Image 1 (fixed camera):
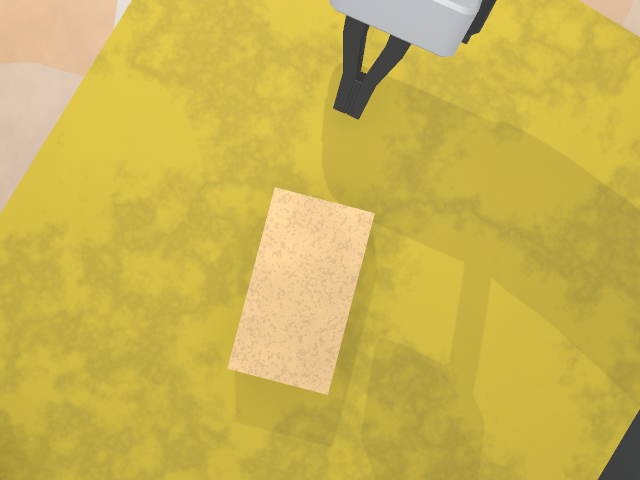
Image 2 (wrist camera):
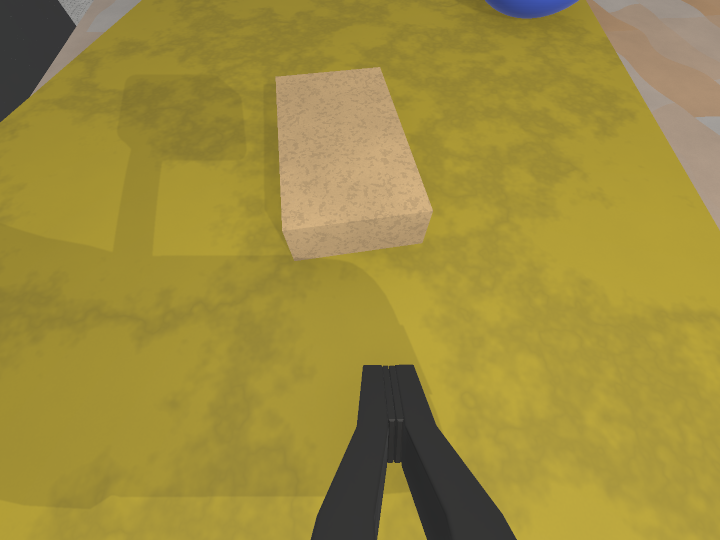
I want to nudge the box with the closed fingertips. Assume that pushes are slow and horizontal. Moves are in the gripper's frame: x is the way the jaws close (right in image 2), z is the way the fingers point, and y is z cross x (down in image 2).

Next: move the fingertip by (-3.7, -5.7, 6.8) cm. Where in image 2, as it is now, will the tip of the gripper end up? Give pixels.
(307, 202)

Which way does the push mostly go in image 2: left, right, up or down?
up

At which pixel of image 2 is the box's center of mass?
(342, 152)

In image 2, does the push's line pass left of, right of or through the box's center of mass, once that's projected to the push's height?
Left of it

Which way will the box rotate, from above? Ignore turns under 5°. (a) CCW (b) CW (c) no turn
b
